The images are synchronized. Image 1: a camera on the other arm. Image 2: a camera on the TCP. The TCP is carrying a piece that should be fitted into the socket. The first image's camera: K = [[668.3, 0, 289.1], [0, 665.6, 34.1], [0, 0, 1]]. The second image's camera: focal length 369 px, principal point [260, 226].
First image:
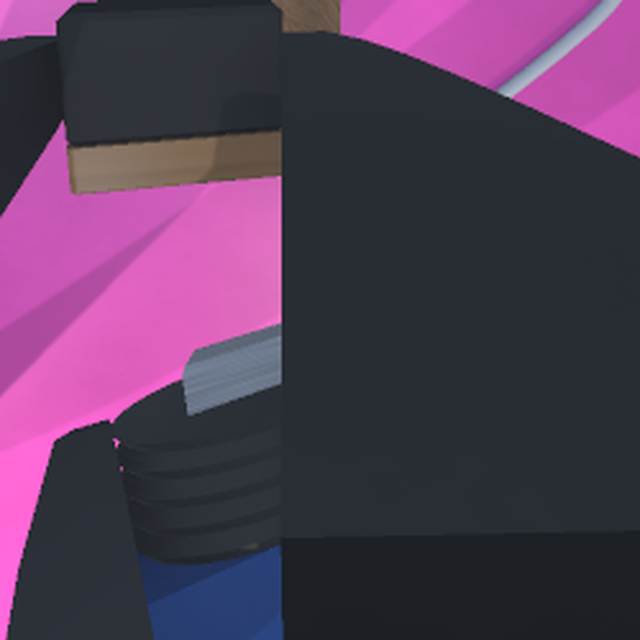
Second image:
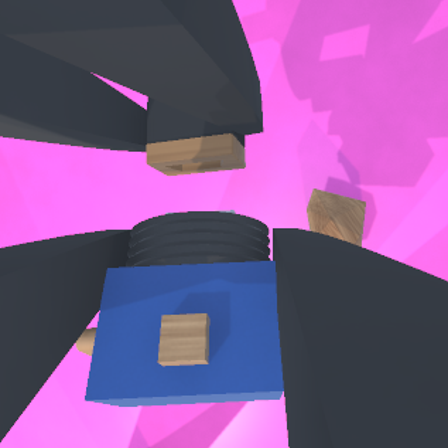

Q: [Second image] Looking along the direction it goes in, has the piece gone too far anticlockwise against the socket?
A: No
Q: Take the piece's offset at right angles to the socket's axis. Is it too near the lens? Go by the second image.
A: Yes
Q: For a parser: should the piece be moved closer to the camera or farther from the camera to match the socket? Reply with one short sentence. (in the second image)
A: It should be moved farther from the camera.
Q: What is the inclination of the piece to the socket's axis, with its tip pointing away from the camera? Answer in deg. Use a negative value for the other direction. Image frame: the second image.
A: 20.4
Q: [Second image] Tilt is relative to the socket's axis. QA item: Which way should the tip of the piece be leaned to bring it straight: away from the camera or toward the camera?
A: The tip should be leaned 20.4° toward the camera.
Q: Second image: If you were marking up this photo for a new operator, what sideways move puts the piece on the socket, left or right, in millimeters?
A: Left, 1.3 mm
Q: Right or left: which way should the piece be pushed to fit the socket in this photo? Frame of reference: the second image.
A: It should be pushed to the left.
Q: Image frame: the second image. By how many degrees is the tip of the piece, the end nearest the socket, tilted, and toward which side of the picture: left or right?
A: 2.2° to the right
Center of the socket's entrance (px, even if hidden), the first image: [180, 166]
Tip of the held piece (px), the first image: [247, 339]
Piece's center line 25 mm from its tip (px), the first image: [277, 522]
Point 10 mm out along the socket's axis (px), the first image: [183, 223]
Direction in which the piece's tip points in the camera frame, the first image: [-0.18, -0.97, 0.14]
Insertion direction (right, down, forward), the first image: [-0.02, -0.98, -0.18]
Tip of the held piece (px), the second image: [201, 216]
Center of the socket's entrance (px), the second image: [197, 166]
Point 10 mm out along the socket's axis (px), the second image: [197, 193]
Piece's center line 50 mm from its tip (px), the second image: [194, 394]
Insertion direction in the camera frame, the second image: [-0.03, -0.99, 0.15]
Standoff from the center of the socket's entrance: 21.8 mm
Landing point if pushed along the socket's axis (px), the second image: [201, 149]
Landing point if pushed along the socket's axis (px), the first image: [241, 201]
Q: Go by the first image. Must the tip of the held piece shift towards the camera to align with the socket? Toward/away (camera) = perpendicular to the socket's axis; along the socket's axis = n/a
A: No
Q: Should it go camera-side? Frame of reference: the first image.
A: No.
